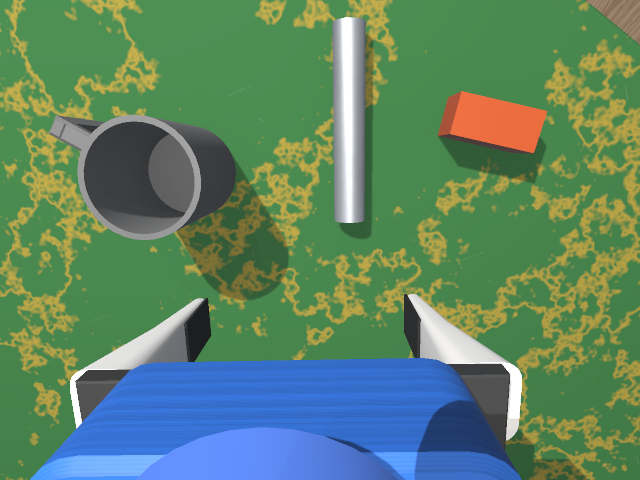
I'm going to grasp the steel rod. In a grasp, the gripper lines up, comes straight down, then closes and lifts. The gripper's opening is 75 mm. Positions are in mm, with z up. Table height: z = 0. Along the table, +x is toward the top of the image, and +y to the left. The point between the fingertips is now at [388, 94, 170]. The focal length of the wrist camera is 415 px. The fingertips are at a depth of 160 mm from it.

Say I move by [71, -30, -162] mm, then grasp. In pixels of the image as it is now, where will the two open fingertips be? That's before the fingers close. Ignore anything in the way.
[306, 141] and [409, 138]

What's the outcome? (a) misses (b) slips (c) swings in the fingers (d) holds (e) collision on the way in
d
